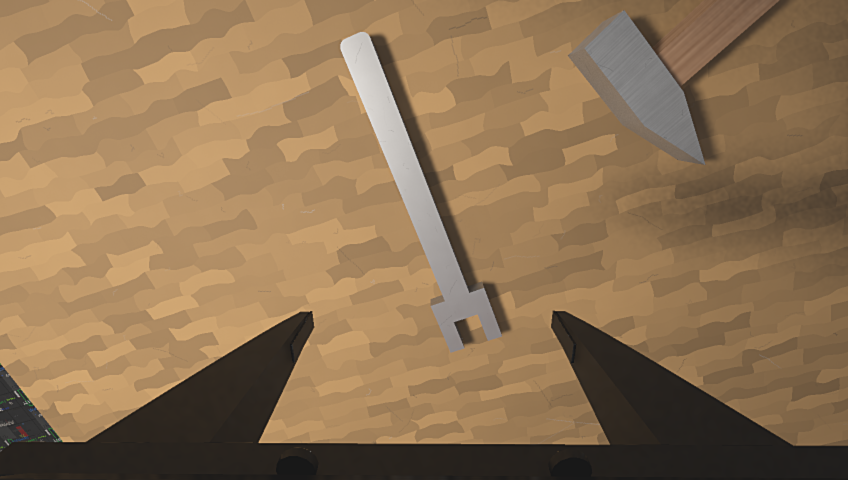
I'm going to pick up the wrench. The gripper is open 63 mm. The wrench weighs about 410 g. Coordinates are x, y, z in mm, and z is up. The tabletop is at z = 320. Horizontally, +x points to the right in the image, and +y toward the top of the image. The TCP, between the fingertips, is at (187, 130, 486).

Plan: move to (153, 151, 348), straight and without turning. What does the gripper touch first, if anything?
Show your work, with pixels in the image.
Path of the gripper's tip: (431, 319) to (373, 168)
Height above the table: 166 mm to 28 mm
Nothing is in the way.
Answer: Nothing
